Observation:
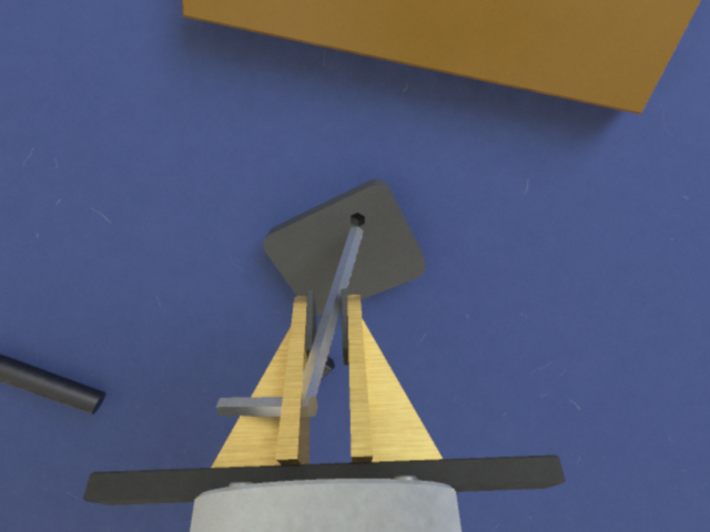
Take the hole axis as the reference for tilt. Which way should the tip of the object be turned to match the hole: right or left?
Left
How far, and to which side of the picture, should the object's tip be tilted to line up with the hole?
4° to the left
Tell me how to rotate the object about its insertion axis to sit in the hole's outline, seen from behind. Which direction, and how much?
Counterclockwise, 10 degrees
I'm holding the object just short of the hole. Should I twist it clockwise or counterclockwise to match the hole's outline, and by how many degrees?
Counterclockwise, 10 degrees.
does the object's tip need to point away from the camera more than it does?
yes
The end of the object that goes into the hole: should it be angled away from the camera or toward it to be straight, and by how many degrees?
Away from the camera, 13°
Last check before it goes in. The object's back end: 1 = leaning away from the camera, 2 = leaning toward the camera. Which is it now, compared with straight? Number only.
1
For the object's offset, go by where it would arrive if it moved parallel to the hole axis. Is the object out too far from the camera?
Yes
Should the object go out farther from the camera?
No
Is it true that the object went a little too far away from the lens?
Yes
